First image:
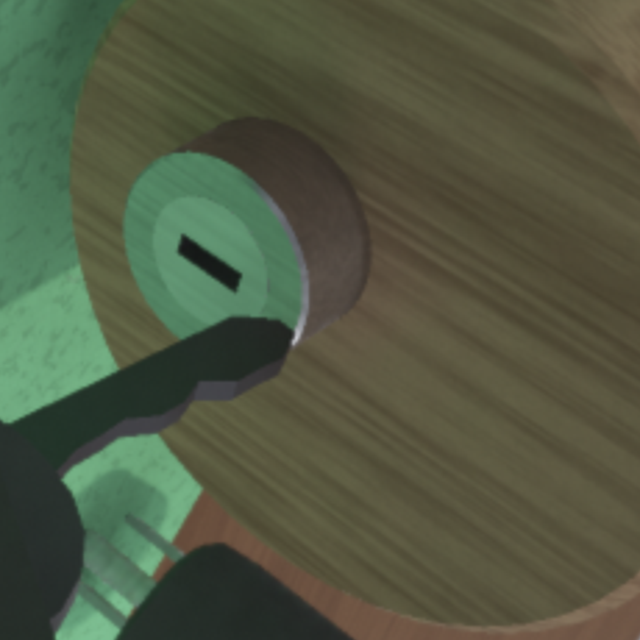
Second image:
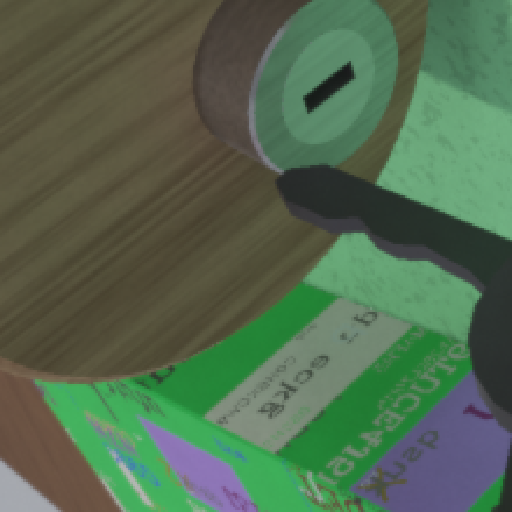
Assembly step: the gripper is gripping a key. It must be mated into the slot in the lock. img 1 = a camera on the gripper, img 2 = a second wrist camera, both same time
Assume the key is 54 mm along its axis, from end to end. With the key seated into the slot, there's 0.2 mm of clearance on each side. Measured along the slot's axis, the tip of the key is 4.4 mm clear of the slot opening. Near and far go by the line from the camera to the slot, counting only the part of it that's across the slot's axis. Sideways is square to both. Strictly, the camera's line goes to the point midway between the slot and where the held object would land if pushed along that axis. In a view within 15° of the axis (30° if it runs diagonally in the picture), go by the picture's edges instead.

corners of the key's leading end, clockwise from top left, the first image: [278, 318], [296, 332], [290, 351], [272, 337]
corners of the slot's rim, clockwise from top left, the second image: [302, 97], [350, 60], [355, 77], [307, 114]
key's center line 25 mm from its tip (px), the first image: [52, 450]
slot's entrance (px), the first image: [209, 263]
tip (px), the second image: [283, 182]
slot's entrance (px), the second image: [329, 87]
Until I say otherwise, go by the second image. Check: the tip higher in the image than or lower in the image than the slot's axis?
lower
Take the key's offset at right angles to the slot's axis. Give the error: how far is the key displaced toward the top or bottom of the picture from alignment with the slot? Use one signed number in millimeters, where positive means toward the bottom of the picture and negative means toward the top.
+10.6 mm
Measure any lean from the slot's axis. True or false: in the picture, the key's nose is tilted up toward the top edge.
False
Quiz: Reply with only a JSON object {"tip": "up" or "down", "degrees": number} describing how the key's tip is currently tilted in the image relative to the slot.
{"tip": "down", "degrees": 5}
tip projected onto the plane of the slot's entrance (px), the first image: [317, 313]
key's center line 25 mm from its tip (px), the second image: [486, 268]
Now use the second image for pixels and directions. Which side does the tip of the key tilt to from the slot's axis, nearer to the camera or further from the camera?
nearer
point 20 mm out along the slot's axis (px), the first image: [50, 358]
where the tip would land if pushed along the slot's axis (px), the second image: [254, 165]
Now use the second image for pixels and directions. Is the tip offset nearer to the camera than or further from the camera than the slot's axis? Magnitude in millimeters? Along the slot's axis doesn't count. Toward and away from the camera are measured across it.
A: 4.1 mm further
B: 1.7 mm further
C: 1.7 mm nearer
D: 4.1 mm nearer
D
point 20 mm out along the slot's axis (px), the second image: [471, 158]
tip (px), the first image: [284, 334]
